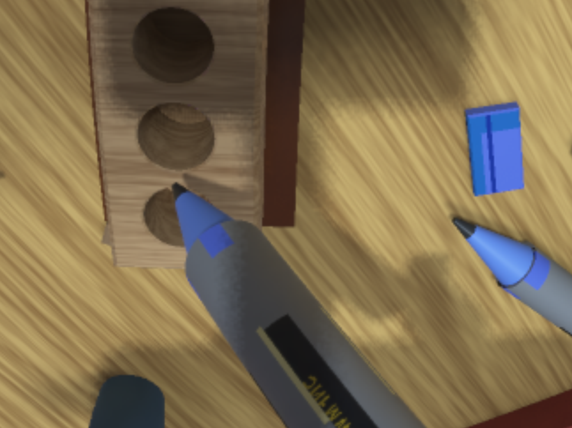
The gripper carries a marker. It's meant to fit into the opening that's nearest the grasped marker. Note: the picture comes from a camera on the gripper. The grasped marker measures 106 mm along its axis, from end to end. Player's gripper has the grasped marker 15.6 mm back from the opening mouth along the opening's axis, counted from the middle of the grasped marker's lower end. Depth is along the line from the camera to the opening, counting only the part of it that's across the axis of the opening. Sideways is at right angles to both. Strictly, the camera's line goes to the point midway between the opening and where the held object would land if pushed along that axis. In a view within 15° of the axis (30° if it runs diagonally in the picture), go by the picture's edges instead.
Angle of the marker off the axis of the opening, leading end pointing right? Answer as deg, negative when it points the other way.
-26
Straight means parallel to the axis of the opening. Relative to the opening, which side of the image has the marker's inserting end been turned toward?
Left
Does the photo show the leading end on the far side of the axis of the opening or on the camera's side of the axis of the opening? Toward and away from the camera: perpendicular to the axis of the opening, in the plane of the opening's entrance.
Far side
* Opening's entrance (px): (175, 138)
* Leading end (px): (175, 185)
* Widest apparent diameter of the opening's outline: 78 px
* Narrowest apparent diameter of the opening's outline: 67 px
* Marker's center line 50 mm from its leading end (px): (278, 329)
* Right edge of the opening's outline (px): (213, 147)
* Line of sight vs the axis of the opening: 32°
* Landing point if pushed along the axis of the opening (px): (183, 147)
